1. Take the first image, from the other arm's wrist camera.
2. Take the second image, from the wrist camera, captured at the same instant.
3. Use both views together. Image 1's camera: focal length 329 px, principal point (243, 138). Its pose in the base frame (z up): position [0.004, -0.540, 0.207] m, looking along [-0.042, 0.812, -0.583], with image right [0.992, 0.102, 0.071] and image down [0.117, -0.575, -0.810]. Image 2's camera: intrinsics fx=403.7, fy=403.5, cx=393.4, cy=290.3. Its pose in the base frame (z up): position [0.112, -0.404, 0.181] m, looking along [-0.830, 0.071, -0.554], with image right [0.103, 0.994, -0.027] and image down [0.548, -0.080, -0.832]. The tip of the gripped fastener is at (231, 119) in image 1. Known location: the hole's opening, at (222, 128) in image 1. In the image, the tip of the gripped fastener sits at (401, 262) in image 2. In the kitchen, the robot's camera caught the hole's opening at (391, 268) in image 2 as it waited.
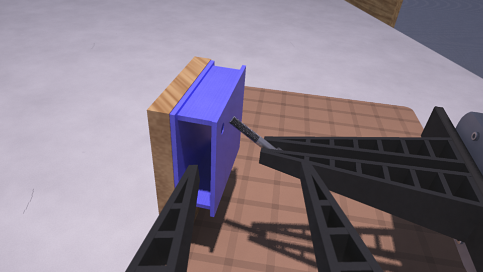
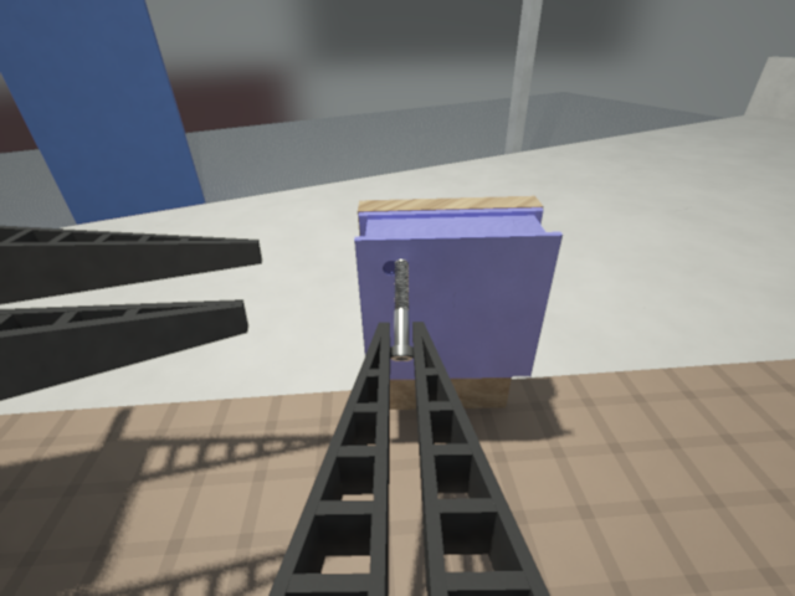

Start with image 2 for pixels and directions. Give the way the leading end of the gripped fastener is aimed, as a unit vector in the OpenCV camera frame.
[0.01, -0.91, 0.40]

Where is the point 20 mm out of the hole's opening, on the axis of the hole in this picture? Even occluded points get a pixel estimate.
(391, 299)

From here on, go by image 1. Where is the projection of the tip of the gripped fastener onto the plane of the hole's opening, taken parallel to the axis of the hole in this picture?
(224, 118)

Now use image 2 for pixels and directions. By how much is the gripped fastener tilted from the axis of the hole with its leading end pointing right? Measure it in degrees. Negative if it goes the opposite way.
1

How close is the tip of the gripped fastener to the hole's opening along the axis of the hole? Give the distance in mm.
4 mm

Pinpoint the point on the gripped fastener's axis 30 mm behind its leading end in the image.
(401, 344)

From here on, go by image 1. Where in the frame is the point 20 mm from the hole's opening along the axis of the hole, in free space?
(258, 134)

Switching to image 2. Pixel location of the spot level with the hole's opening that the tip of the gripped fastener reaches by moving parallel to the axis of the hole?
(401, 257)

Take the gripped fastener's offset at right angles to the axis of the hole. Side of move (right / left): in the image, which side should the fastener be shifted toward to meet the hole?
Left

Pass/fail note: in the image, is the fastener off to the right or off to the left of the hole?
Off to the right

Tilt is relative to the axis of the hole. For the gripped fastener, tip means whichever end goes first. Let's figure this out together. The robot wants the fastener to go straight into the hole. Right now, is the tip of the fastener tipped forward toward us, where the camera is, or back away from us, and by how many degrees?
Forward toward us, 33 degrees.

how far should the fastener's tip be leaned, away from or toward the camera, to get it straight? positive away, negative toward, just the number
+33°

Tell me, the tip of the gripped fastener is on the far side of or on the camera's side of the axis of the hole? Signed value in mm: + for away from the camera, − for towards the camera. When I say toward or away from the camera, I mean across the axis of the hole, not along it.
-4

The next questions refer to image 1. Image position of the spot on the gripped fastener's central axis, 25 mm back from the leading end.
(266, 146)

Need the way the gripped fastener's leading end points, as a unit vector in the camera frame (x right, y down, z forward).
[-0.78, -0.59, -0.19]
